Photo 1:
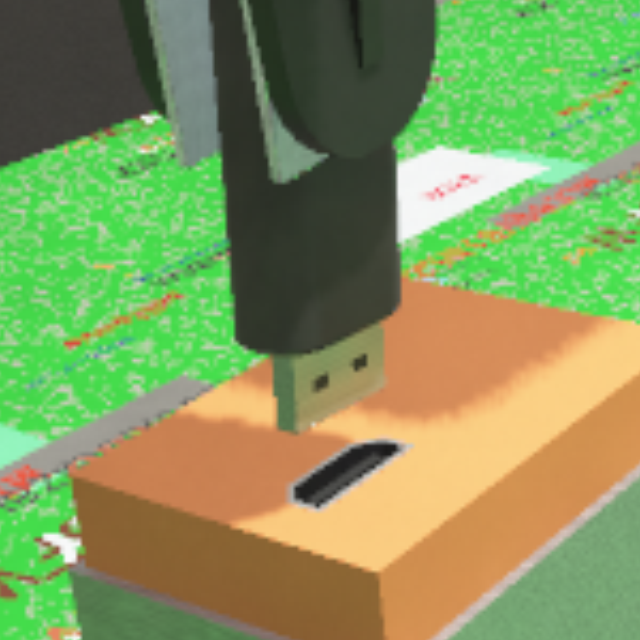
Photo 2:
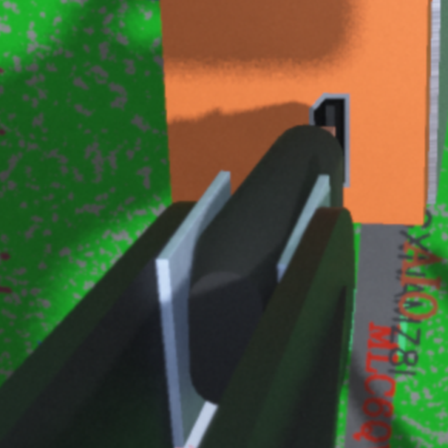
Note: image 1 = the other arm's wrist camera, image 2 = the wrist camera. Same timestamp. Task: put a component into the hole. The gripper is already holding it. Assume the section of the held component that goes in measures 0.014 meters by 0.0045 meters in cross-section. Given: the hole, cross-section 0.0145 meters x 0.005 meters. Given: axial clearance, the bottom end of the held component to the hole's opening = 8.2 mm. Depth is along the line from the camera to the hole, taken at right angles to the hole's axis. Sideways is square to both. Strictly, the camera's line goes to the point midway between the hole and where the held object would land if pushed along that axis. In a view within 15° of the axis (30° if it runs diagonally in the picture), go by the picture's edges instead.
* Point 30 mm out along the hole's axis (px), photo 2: (286,225)
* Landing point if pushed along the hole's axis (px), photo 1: (334,478)
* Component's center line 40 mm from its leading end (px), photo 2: (251,295)
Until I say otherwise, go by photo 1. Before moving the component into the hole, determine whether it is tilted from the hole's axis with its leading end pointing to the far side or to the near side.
Near side
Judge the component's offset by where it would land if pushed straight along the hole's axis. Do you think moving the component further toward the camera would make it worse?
Yes
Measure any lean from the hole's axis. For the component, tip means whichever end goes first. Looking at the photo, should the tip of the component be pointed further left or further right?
It should be pointed further right.
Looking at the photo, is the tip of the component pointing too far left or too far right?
It's pointing too far left.
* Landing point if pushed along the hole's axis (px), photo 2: (330,150)
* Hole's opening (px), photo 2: (329,140)
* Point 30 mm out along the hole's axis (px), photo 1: (312,196)
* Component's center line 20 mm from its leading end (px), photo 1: (314,216)
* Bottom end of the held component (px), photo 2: (320,170)
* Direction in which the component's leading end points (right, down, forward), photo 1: [0.04, 0.93, 0.38]
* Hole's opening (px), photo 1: (344,471)
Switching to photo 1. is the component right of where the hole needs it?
no
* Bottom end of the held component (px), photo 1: (325,407)
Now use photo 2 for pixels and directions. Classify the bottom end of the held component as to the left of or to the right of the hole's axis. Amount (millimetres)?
Right, 0.8 mm
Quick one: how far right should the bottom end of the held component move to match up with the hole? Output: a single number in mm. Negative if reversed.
-0.8
